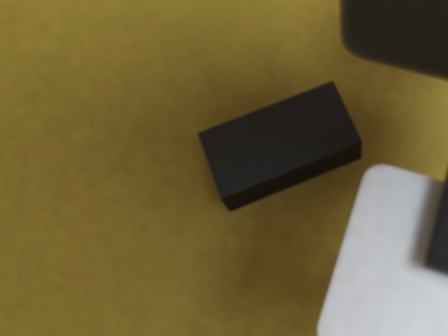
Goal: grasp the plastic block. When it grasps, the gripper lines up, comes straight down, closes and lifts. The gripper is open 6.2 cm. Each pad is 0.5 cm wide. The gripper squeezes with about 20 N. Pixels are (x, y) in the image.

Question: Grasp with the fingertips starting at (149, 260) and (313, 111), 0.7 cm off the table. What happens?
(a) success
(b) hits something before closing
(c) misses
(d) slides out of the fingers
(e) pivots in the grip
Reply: b
